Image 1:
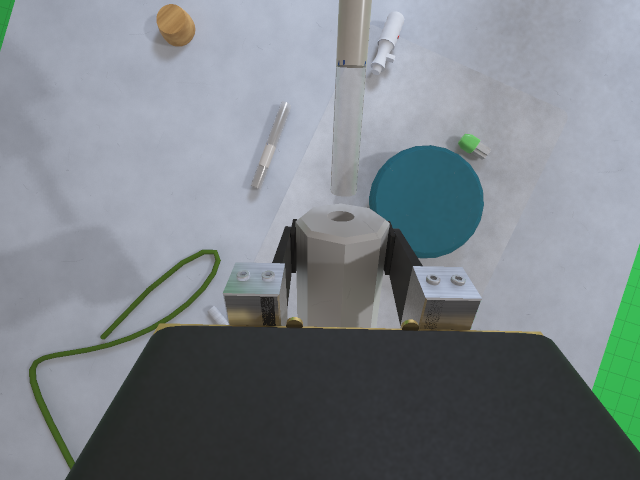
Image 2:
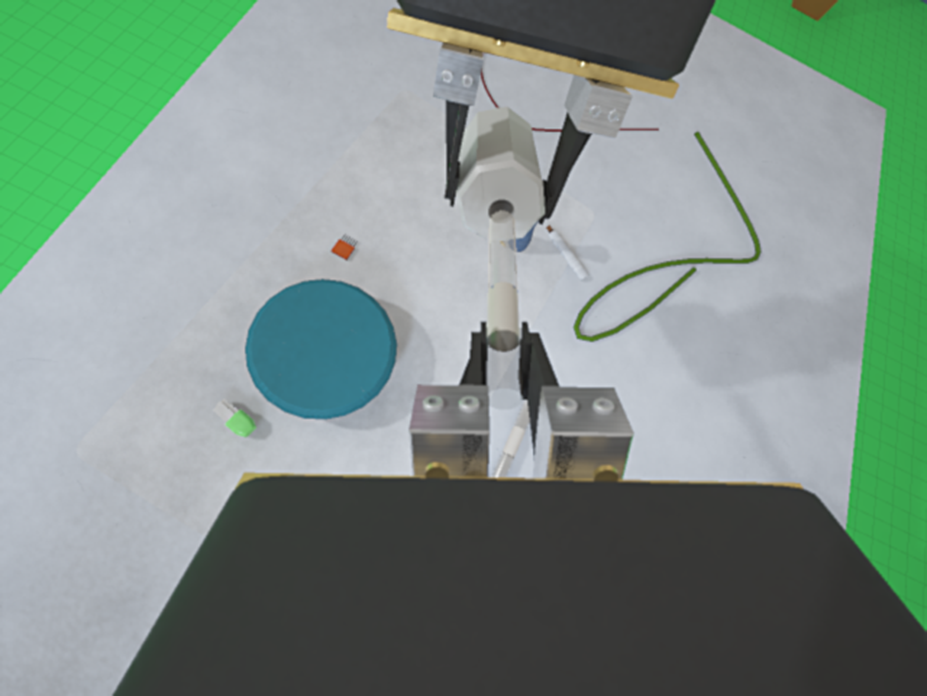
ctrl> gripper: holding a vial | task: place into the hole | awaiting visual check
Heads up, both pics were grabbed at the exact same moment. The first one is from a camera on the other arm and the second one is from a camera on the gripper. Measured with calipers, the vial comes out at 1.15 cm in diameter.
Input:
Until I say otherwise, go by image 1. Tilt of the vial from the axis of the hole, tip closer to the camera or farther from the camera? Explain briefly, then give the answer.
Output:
If it were straight, the vial would be seen about 71° from end-on
It's seen about 75° from end-on
Its rear end leans 75 - 71 = 4° farther from the camera, so its tip points closer to the camera
Answer: closer
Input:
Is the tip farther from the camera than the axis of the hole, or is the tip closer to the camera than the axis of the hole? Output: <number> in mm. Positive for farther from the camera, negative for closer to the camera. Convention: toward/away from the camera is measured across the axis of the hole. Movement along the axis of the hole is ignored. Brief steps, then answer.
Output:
Image 1: tip at (343, 193), hole at (340, 216)
Image 2: tip at (502, 221), hole at (501, 211)
Let g be the gap along the axis, d the offset away from image 1's camera, and s the offset to the right in image 1
s ≈ 0.6 mm
In image 1 it looks 10.2 mm out along the axis: 0.92 g + 0.39 d = 10.2
In image 2 it looks 4.2 mm out along the axis: 0.49 g + 0.81 d - 0.33 s = 4.2
Solving: g = 11.8 mm, d = -1.7 mm
Answer: -1.7
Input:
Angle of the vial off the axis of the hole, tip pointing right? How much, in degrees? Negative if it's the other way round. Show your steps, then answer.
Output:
Tip at (343, 193)
50 mm back along its center line: (351, 64)
If it were straight, that would be at (350, 64)
The difference has a component of 1.3 px right
At about 2.67 px/mm, that's 1.3 / 2.67 = 0.5 mm
Its rear end leans asin(0.5 / 50) = 1° that way, so its tip points left
Answer: -1
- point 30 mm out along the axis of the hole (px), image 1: (344, 150)
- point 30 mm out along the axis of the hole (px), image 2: (503, 246)
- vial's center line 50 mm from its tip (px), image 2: (502, 294)
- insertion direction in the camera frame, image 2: [0.03, -0.71, 0.70]
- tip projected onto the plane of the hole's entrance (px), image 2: (501, 208)
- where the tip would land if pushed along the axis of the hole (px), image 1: (342, 217)
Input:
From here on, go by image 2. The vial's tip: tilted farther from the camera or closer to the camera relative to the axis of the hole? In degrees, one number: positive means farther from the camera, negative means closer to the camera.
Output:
-3
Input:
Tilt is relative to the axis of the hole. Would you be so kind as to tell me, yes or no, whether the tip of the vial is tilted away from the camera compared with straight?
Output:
No
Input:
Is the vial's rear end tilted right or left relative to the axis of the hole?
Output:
left
